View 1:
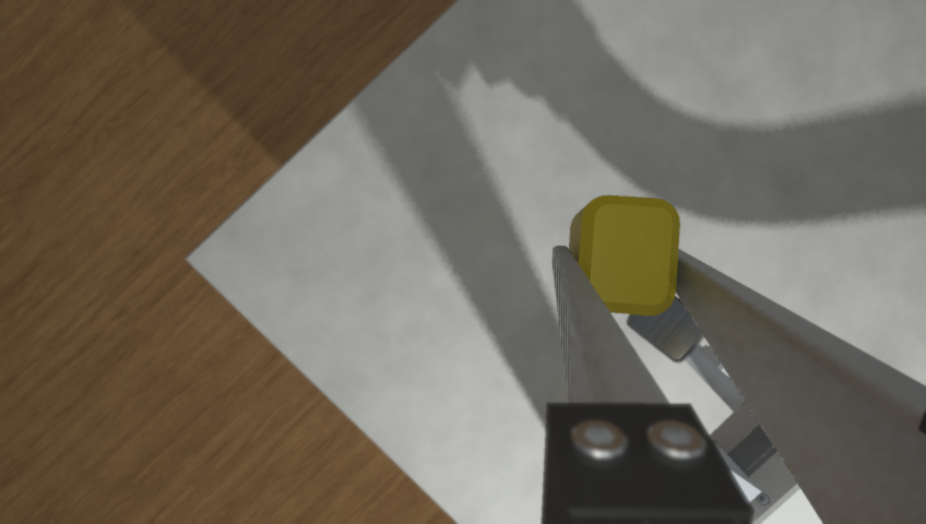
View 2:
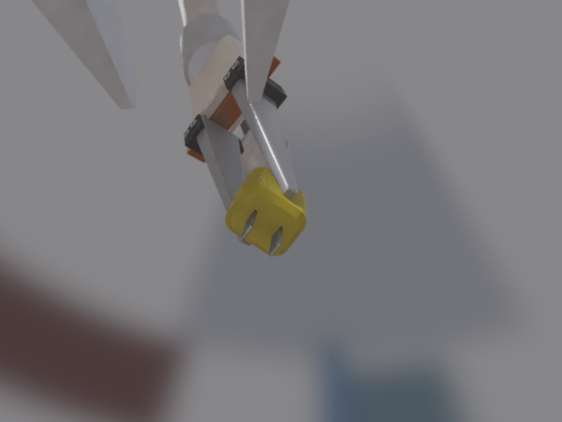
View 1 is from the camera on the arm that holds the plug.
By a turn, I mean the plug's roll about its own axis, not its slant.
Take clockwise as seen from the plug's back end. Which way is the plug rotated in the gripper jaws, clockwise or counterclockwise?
Clockwise
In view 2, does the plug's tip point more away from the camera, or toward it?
Toward
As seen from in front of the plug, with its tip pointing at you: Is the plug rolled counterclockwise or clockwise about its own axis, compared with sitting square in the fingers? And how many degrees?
Counterclockwise, 5 degrees
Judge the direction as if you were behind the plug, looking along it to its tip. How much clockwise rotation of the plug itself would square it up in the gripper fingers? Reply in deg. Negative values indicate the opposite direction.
-5
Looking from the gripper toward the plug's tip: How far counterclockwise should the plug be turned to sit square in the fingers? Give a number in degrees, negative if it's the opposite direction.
5
